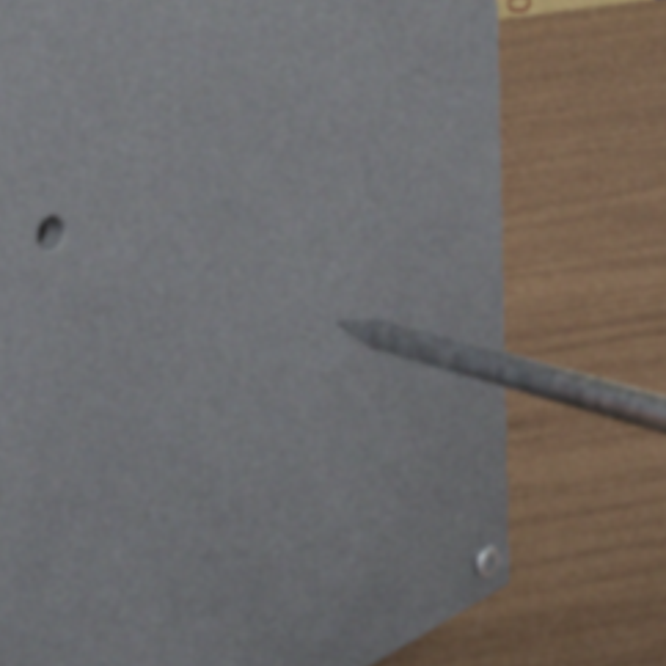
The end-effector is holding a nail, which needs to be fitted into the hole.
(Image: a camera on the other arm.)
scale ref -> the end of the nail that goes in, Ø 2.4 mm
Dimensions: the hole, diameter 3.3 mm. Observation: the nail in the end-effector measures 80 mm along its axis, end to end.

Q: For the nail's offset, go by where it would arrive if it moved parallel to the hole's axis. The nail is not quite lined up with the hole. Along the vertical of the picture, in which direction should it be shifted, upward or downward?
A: Upward
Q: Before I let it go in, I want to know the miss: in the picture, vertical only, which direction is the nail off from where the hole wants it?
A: Down
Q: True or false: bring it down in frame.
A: False
